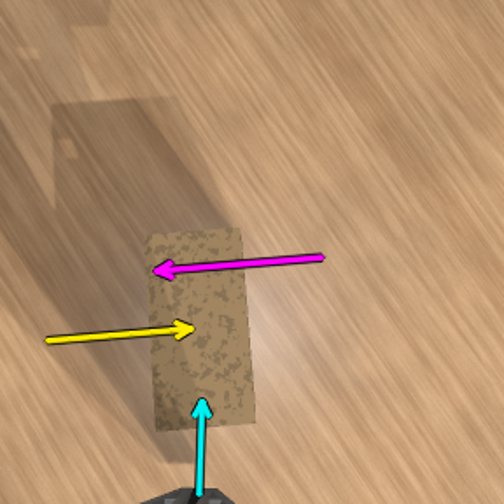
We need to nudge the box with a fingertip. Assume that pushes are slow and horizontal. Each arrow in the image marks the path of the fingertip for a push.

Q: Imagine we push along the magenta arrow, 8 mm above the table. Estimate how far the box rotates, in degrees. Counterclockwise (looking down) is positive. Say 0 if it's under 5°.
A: 54
